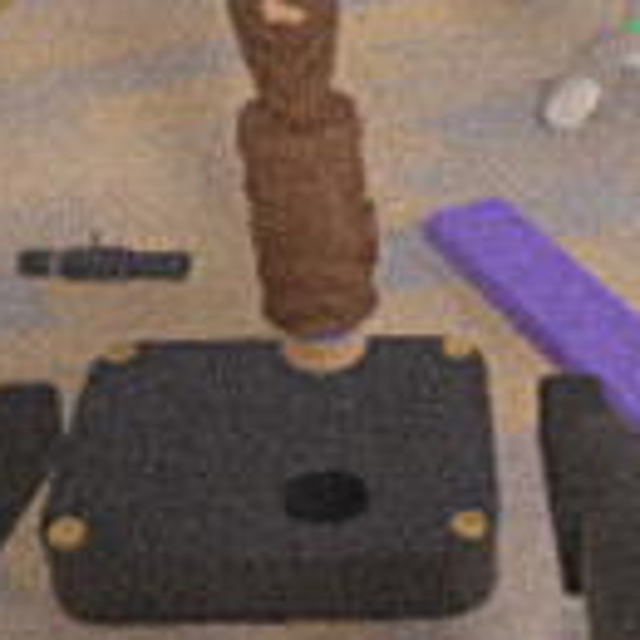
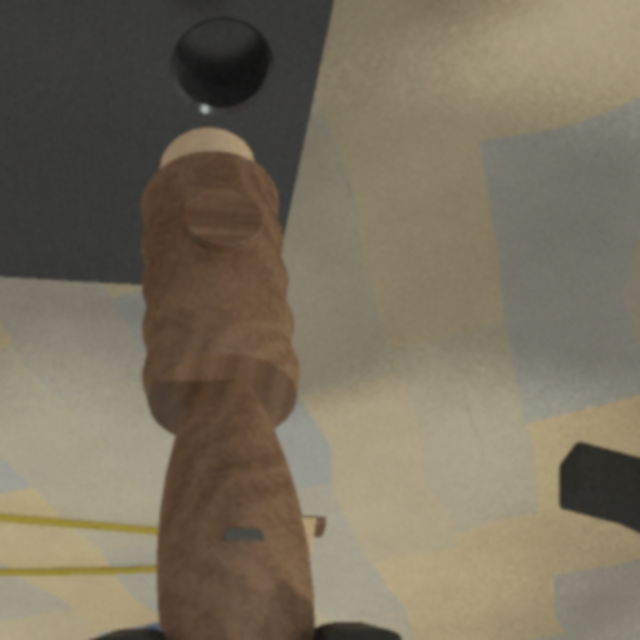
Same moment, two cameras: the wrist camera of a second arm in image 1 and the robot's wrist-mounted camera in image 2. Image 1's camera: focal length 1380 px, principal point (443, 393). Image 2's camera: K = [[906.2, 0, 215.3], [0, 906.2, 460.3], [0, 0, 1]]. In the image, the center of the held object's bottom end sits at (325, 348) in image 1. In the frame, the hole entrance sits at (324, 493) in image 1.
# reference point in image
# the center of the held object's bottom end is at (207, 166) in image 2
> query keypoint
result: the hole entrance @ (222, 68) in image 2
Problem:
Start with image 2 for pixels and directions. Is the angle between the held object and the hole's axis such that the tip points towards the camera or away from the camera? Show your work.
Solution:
If it were straight, the held object would be seen about 36° from end-on
It's seen about 39° from end-on
Its tail end leans 39 - 36 = 3° away from the camera, so its tip points towards the camera
=> towards
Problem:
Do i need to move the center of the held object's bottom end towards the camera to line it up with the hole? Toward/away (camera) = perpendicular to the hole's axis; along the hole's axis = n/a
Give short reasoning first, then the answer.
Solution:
Image 2: tip at (207, 166), hole at (222, 68)
Image 1: tip at (325, 348), hole at (324, 493)
Let g be the gap along the axis, d the offset away from image 2's camera, and s the offset to the right in image 2
s ≈ -2.8 mm
In image 2 it looks 11.9 mm out along the axis: 0.51 g + 0.86 d + 0.02 s = 11.9
In image 1 it looks 22.3 mm out along the axis: 0.77 g - 0.04 d - 0.64 s = 22.3
Solving: g = 26.5 mm, d = -1.8 mm
=> no
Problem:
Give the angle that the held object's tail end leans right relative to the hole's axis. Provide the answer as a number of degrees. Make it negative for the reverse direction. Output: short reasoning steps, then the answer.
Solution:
Tip at (207, 166)
50 mm back along its center line: (227, 481)
If it were straight, that would be at (219, 470)
The difference has a component of 7.9 px right
At about 9.72 px/mm, that's 7.9 / 9.72 = 0.8 mm
Its tail end leans asin(0.8 / 50) = 1° that way, so its tip points left
=> 1
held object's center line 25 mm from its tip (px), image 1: (308, 205)
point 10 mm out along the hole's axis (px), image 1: (321, 445)
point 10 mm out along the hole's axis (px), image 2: (224, 106)
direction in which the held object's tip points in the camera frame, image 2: [-0.05, -0.83, 0.55]
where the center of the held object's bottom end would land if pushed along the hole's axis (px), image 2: (203, 57)
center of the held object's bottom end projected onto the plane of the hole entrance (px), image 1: (334, 481)
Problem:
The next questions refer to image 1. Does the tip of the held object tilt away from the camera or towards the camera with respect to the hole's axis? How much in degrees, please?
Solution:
1° away
